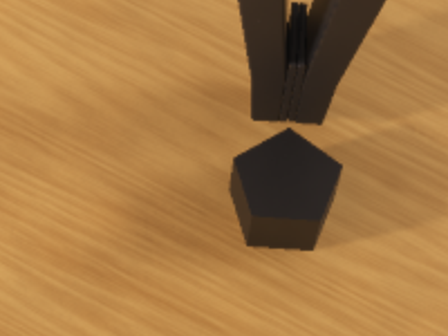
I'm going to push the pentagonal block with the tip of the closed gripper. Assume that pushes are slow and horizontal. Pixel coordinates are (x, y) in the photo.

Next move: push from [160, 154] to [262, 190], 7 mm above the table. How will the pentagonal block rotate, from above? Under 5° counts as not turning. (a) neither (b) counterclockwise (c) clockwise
a

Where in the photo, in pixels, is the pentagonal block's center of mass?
[284, 192]
